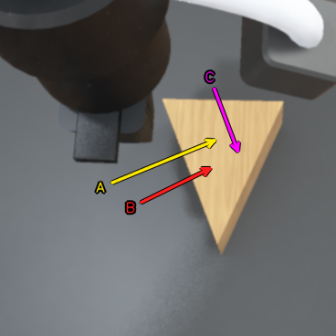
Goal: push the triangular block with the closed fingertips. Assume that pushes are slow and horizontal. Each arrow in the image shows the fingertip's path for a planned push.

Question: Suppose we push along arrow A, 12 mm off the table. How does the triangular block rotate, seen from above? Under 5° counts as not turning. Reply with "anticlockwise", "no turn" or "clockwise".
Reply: clockwise
